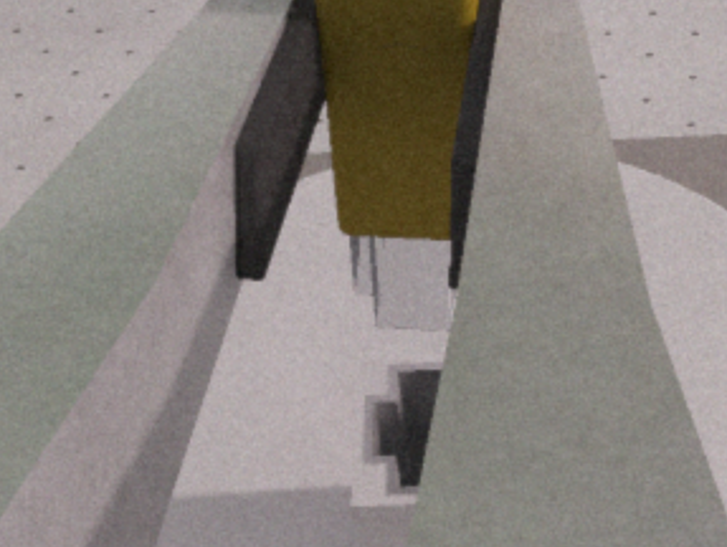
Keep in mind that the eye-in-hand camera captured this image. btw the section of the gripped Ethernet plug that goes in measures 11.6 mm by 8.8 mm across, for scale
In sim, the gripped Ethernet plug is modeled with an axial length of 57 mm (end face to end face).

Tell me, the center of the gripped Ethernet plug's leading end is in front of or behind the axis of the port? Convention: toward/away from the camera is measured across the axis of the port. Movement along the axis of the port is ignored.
Behind
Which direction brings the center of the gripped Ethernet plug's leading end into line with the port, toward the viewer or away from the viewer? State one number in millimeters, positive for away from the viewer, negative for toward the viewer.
-6
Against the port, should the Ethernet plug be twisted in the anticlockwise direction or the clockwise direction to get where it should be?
anticlockwise
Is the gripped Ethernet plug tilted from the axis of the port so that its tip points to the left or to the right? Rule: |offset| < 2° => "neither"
Left
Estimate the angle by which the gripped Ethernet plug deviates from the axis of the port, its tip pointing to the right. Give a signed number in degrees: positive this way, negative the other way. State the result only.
-3
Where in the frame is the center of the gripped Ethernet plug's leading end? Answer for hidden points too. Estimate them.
(418, 276)
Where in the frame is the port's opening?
(435, 426)
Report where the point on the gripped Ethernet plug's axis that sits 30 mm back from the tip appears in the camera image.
(408, 58)
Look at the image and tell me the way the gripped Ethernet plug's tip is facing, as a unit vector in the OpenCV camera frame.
[-0.02, 0.65, 0.76]
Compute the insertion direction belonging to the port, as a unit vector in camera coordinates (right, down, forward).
[0.03, 0.65, 0.76]
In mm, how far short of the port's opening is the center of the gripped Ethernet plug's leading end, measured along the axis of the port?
17 mm
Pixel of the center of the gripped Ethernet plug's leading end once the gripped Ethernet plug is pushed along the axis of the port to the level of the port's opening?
(432, 373)
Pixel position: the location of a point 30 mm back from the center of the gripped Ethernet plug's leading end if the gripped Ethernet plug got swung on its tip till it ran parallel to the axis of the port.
(388, 58)
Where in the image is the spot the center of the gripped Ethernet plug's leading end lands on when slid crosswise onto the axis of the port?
(421, 330)
